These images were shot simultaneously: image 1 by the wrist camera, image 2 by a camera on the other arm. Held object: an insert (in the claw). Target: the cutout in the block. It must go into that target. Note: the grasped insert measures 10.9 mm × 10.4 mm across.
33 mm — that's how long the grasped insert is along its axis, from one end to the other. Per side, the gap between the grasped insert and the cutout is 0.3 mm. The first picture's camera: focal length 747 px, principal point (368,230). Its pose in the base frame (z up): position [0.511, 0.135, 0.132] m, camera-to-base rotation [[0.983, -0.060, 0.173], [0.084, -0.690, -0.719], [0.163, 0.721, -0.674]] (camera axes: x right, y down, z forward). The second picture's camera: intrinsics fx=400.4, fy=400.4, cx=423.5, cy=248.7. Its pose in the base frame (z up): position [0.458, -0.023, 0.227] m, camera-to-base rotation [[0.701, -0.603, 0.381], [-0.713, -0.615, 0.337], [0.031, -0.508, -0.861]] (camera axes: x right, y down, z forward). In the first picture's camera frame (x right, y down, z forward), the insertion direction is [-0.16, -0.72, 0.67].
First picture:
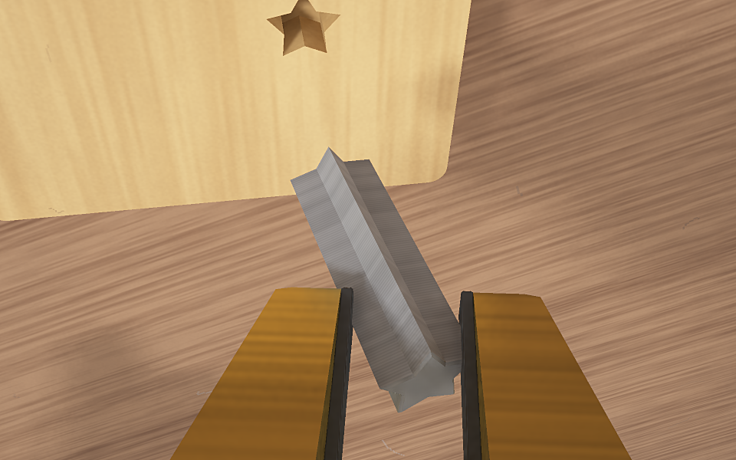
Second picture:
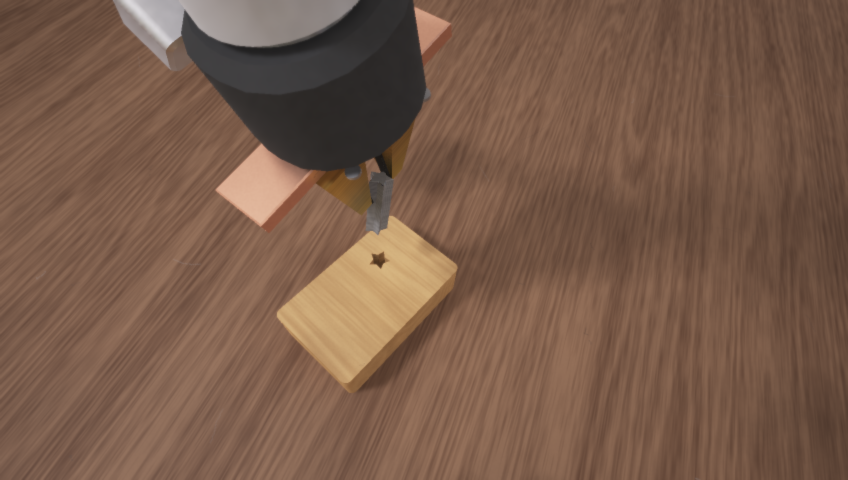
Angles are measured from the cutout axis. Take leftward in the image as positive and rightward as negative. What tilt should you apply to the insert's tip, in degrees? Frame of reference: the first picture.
-11°
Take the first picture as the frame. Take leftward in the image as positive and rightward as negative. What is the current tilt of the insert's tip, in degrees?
11°
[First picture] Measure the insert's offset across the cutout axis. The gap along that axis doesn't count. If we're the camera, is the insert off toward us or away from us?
away from us
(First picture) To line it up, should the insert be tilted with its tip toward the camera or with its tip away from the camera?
Tilt it 2° with its tip away from the camera.
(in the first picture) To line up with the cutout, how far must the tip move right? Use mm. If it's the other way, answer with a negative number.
+0.4
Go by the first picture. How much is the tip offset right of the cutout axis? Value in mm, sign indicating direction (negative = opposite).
-0.4
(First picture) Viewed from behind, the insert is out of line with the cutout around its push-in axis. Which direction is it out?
Counterclockwise
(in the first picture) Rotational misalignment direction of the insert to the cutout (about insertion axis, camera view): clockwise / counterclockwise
counterclockwise
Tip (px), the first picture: (330,177)
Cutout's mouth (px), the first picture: (304,27)
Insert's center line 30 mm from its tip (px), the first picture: (417,359)
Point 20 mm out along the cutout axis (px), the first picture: (318,101)
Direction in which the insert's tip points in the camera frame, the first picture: [-0.35, -0.69, 0.63]
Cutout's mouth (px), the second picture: (379,259)
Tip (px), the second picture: (375,227)
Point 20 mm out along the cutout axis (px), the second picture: (376,241)
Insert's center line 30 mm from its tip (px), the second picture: (380,182)
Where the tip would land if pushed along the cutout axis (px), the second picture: (380,261)
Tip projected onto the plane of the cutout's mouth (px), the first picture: (302,33)
